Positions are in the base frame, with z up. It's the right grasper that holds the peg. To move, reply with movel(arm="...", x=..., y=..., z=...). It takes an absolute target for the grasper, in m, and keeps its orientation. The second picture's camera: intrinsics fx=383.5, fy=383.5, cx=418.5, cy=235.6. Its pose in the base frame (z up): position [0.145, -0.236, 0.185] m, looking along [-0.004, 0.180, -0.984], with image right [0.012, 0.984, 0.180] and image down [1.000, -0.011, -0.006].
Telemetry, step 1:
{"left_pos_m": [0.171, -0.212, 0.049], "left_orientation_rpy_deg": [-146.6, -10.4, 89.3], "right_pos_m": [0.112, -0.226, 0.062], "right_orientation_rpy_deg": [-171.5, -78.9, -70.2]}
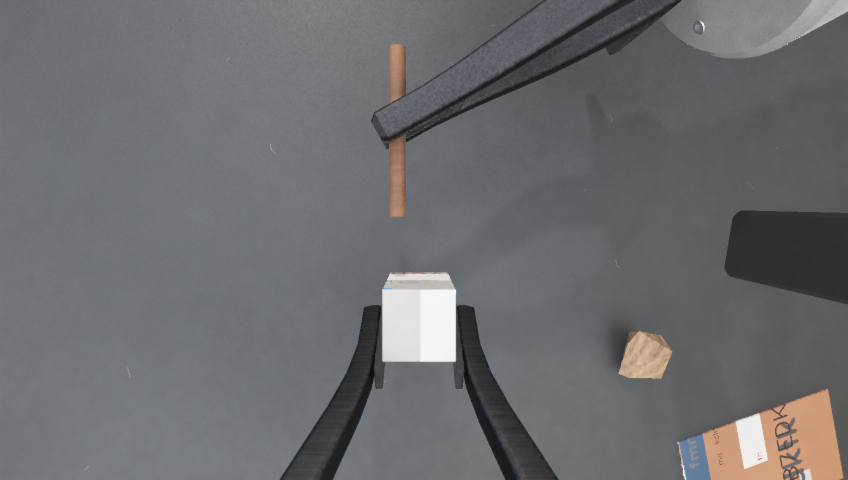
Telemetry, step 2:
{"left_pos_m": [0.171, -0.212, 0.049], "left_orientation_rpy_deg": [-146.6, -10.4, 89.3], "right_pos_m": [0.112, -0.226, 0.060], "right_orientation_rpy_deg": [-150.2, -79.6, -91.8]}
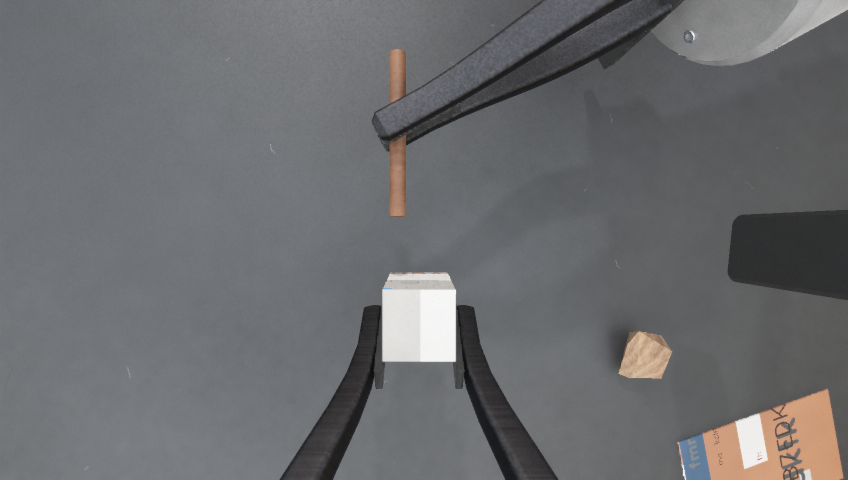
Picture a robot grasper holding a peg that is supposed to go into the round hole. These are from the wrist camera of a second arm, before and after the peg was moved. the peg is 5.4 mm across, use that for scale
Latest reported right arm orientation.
[-150.2, -79.6, -91.8]
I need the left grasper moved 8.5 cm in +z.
movel(arm="left", x=0.171, y=-0.212, z=0.134)
